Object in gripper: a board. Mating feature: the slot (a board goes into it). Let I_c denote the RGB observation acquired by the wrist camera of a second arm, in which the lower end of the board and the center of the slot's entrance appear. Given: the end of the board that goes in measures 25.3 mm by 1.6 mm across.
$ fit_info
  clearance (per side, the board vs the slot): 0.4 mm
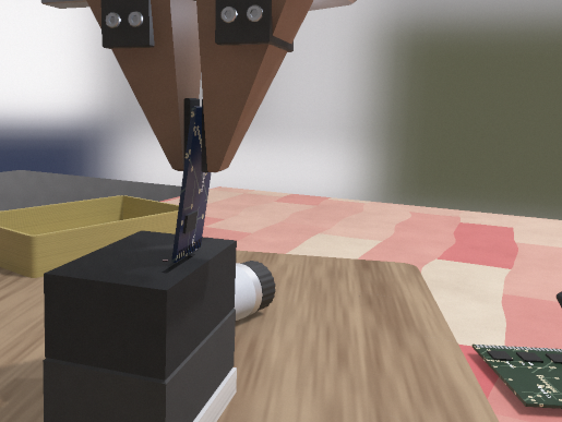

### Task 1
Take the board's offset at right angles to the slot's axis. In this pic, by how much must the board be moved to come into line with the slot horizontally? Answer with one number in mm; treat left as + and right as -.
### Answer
+3 mm
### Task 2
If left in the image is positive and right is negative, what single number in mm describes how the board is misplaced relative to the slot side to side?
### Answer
-3 mm
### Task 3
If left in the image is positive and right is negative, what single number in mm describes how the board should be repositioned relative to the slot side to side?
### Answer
+3 mm
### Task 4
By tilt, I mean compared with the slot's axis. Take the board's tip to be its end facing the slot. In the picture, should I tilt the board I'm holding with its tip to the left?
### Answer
No
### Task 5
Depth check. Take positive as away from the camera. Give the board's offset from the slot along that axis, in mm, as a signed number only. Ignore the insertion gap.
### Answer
+8
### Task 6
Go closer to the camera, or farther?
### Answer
Closer.
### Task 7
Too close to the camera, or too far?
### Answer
Too far.
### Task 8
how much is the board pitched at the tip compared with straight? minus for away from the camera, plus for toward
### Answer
-2°
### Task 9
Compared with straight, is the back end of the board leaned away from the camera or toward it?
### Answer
Toward the camera
